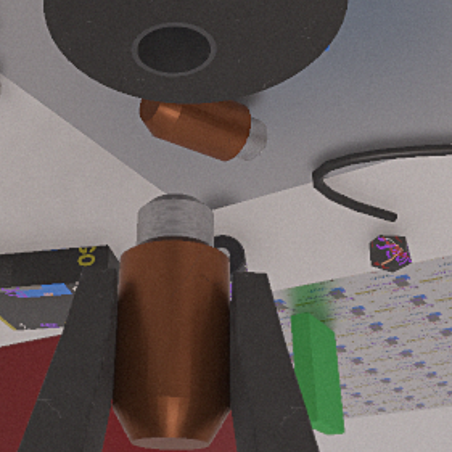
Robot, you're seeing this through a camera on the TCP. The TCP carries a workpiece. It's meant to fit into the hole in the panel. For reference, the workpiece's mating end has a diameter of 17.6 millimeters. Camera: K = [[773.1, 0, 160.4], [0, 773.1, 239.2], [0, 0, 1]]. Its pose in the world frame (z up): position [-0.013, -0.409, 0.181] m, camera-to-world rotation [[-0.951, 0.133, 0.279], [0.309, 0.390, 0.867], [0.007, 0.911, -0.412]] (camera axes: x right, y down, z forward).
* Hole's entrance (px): [173, 50]
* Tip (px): [176, 205]
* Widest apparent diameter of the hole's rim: 73 px
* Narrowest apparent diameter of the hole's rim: 46 px
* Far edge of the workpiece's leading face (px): [176, 216]
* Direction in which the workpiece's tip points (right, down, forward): [0.03, -0.92, 0.40]
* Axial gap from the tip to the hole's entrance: 41 mm
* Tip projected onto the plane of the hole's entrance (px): [173, 59]
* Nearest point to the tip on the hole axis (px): [176, 198]
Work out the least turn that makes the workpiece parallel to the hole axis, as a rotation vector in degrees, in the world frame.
[0, -2, 0]
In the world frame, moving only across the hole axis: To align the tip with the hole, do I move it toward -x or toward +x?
-x
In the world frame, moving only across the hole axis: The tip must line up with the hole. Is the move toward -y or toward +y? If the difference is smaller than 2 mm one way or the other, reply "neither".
-y
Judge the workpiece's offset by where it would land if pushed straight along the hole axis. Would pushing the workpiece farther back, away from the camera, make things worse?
Yes
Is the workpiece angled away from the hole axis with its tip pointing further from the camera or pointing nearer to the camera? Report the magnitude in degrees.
Nearer, 1°
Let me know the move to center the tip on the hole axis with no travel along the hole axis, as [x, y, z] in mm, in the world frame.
[-1.1, -3.3, 0.0]
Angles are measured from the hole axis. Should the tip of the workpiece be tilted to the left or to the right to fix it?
The tip should be tilted to the left.
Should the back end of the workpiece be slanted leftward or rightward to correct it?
It should be slanted rightward.
